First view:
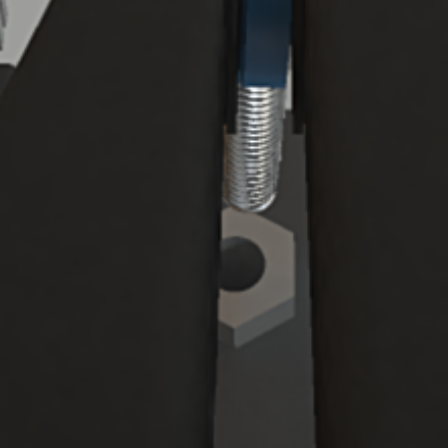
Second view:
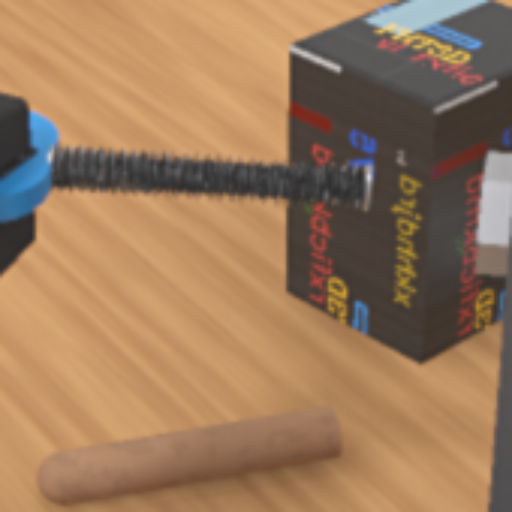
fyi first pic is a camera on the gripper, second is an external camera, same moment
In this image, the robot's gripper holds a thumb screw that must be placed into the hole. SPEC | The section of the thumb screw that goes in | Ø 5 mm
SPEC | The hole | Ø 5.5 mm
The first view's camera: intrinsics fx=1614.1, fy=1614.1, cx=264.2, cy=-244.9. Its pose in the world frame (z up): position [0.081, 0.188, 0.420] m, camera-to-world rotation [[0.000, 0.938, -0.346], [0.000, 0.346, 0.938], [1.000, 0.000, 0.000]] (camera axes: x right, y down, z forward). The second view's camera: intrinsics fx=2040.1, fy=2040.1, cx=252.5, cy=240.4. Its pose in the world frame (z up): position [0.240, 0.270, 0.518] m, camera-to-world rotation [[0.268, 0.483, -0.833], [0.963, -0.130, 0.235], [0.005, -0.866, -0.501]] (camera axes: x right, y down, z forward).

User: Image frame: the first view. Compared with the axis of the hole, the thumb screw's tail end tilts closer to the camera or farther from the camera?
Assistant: Closer
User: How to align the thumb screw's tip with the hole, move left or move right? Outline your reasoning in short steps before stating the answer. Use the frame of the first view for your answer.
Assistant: Tip at (248, 187), hole at (235, 264)
Gap along the axis ≈ 11.5 mm
Pushed straight in, it lands at (249, 256)
Its miss has a component of 14.0 px right
Scale that way ≈ 11.05 px/mm
Offset = 14.0 / 11.05 = 1.3 mm
Answer: Left
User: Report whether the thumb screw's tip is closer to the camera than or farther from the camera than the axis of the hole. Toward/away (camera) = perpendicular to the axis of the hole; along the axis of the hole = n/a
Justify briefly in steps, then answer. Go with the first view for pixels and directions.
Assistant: The first view: tip at (248, 187), hole at (235, 264)
The second view: tip at (370, 187), hole at (482, 212)
Let g be the gap along the axis, d the offset away from the first view's camera, and s the offset to the right in the first view
s ≈ 1.3 mm
In the first view it looks 6.2 mm out along the axis: 0.48 g + 0.87 d - 0.01 s = 6.2
In the second view it looks 11.5 mm out along the axis: 1.0 g - 0.04 d + 0.02 s = 11.5
Solving: g = 11.5 mm, d = 0.8 mm
Answer: Farther
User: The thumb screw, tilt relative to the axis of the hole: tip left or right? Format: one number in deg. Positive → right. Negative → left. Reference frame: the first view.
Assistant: -2
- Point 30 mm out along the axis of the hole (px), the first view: (230, 67)
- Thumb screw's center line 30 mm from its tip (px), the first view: (259, 9)
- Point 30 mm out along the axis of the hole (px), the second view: (190, 184)
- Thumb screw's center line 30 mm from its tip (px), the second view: (76, 168)
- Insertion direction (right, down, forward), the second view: [0.98, 0.10, -0.16]
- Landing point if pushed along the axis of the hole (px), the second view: (483, 198)
